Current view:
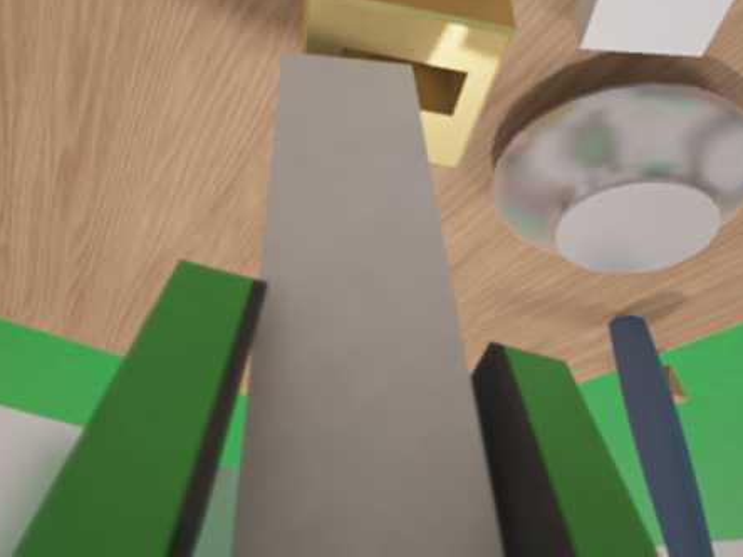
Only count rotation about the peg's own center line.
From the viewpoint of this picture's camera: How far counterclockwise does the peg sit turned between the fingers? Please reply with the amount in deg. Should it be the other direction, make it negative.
8
